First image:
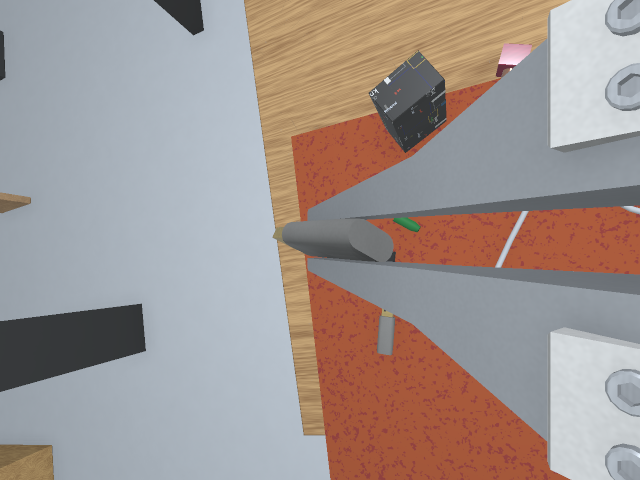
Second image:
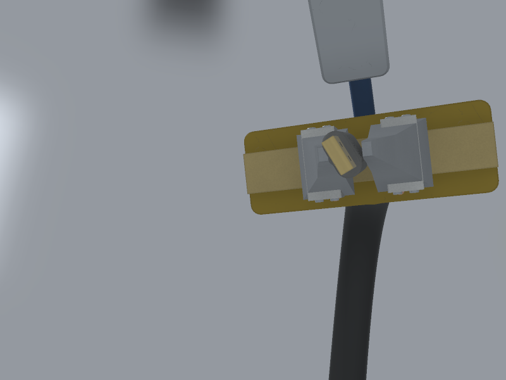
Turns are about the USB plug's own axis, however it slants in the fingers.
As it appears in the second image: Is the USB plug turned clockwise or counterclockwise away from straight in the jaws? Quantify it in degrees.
counterclockwise, 25°
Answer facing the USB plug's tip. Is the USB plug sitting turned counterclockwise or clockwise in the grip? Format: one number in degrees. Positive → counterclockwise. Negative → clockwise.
25
